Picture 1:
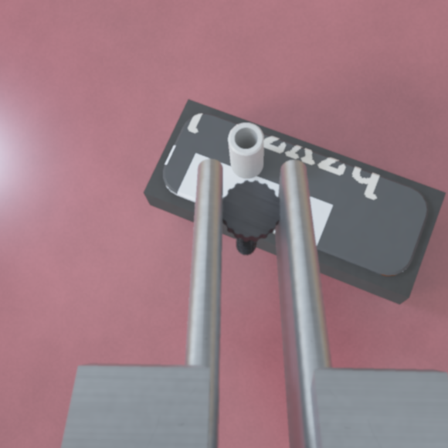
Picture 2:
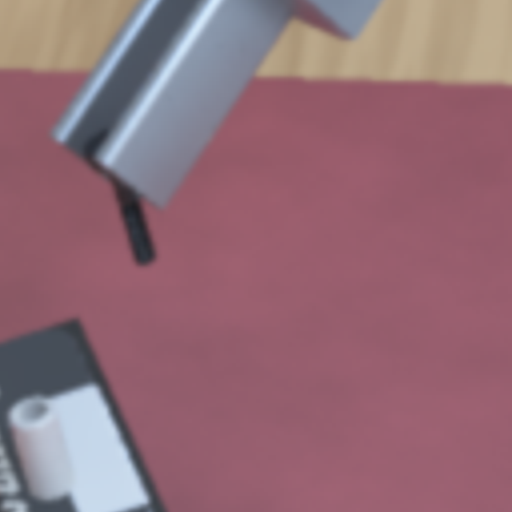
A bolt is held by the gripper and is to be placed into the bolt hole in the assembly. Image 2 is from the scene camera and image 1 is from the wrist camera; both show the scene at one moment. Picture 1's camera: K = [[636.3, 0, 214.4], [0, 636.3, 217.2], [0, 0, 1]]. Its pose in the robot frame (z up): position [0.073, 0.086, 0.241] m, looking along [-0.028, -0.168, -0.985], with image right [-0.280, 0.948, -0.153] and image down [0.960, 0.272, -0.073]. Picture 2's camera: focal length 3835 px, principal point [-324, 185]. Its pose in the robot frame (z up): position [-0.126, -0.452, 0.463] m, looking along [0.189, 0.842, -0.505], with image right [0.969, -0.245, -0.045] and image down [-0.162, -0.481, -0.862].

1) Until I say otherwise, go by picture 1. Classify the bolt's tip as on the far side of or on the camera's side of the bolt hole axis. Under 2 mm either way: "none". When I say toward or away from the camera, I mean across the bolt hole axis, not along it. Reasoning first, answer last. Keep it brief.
Picture 1: tip at [245, 245], bolt hole at [246, 138]
Picture 2: tip at [146, 259], bolt hole at [31, 411]
Let g be the gap along the axis, d the offset away from picture 1's camera, and s the offset to the right in picture 1
s ≈ -1.2 mm
In picture 1 it looks -20.6 mm out along the axis: 0.4 g + 0.92 d + 0.01 s = -20.6
In picture 2 it looks 19.4 mm out along the axis: 0.81 g - 0.29 d + 0.51 s = 19.4
Solving: g = 14.4 mm, d = -28.7 mm
So: Camera's side

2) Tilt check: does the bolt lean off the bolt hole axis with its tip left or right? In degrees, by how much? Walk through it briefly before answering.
Tip at [245, 245]
20 mm back along its center line: [250, 215]
If it were straight, that would be at [243, 215]
The difference has a component of 6.5 px right
At about 6.12 px/mm, that's 6.5 / 6.12 = 1.1 mm
Its rear end leans asin(1.1 / 20) = 3° that way, so its tip points left
So: Left, 3 deg
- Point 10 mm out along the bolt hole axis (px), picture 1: [245, 119]
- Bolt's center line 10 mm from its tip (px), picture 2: [131, 210]
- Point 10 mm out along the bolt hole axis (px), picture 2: [18, 364]
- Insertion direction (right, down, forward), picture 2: [0.27, 0.81, 0.52]
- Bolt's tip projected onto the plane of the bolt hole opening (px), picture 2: [163, 327]
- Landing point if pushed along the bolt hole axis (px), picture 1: [247, 262]
